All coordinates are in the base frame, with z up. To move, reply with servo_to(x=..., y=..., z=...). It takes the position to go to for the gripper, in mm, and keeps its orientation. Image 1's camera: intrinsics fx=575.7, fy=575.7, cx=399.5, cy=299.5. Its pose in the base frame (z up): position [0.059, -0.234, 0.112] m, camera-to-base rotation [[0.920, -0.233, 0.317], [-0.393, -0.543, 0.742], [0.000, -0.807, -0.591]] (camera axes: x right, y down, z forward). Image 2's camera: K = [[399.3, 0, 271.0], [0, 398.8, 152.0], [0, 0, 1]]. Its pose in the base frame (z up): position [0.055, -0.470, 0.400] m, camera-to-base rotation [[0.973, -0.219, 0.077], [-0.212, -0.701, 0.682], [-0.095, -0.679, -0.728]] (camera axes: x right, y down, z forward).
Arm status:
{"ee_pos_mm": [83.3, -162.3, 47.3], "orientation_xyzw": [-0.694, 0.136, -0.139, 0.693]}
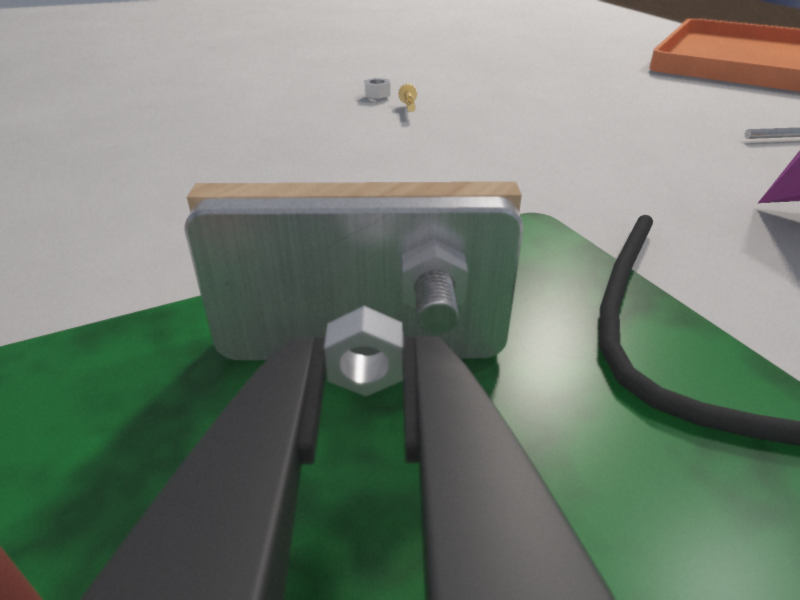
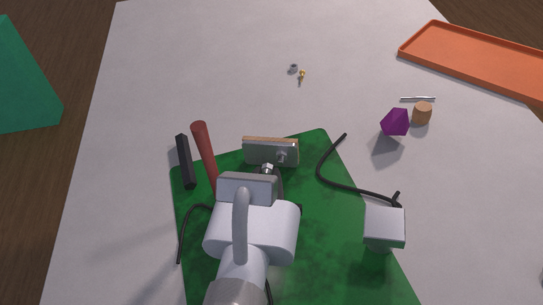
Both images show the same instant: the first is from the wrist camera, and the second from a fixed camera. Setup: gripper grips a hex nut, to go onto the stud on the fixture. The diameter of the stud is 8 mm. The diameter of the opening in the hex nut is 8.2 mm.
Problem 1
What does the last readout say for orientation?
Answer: [-0.694, 0.136, -0.139, 0.693]
